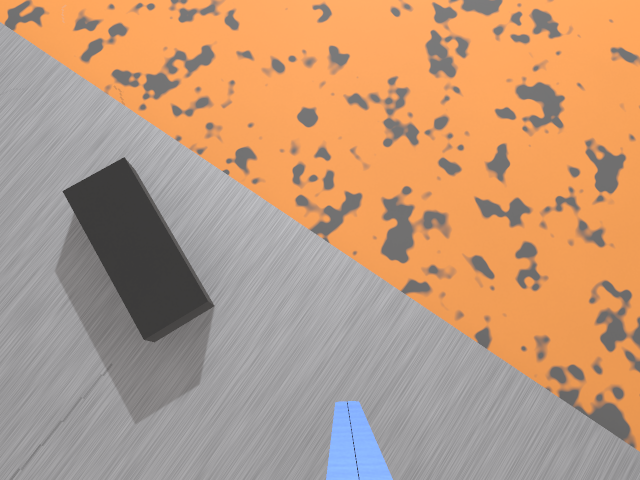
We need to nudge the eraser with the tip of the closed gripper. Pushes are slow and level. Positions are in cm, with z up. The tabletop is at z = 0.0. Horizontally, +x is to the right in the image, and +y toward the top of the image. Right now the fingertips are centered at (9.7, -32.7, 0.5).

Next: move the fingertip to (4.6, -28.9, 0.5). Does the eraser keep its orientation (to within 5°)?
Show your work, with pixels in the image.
The push goes from (346, 409) to (175, 277).
In the image, it goes mostly left.
The center of mass is at (139, 249).
The push's line passes through the center of mass.
Pushing left, through the center of mass, slides it with almost no turn.
Answer: Yes.
